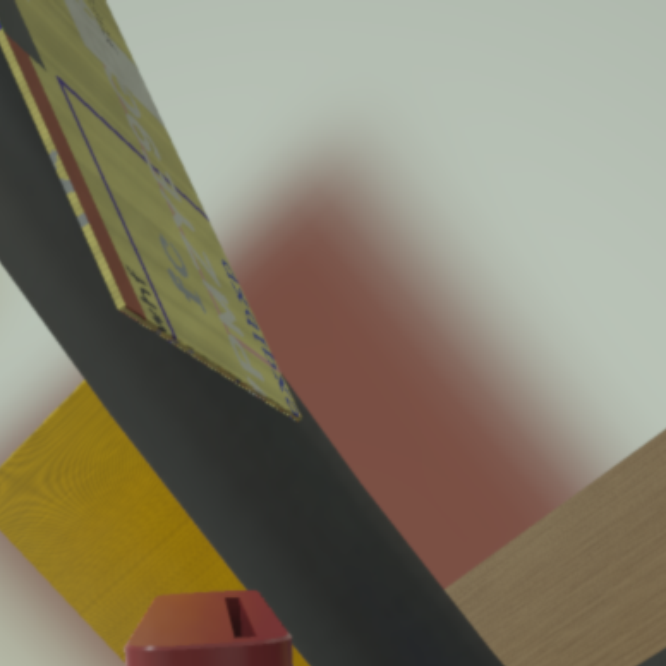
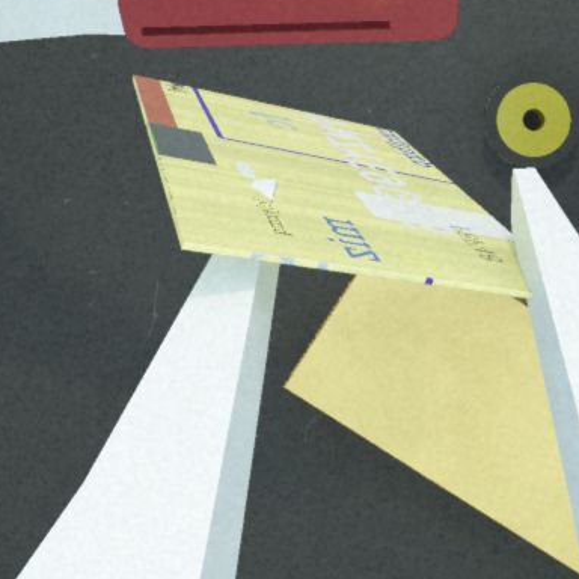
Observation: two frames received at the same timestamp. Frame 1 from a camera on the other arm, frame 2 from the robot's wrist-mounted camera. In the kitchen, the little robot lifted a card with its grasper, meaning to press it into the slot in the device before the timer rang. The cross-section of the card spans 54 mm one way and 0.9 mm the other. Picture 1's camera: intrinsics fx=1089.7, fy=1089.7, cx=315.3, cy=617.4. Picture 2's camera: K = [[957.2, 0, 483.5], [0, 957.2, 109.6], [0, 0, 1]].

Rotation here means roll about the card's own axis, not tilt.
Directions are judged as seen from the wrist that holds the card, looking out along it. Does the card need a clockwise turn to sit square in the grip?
No
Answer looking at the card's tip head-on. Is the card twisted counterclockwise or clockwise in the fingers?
Counterclockwise
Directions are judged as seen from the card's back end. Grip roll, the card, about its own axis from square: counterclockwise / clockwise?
Clockwise
